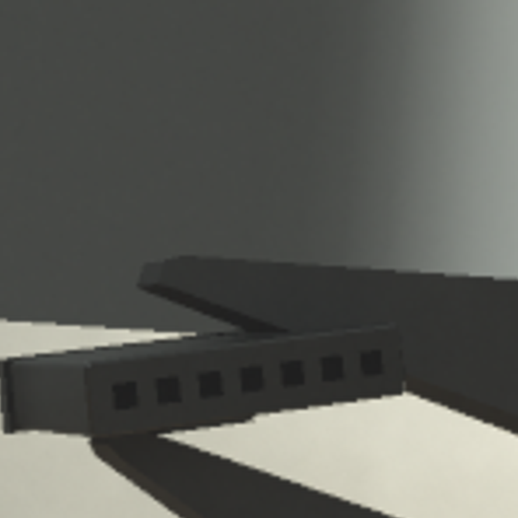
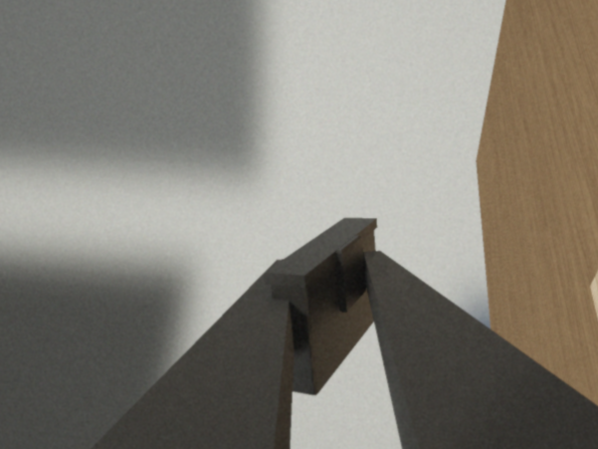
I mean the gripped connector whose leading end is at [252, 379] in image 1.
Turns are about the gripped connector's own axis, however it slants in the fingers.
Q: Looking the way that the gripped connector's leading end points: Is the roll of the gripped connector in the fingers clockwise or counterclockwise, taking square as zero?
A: clockwise
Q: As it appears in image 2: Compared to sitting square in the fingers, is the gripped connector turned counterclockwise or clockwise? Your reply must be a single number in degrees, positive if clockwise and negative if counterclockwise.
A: 25
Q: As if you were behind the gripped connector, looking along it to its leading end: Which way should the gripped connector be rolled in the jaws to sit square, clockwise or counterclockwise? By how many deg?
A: counterclockwise, 25°
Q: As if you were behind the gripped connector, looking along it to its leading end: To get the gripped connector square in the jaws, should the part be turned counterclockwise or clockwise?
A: counterclockwise
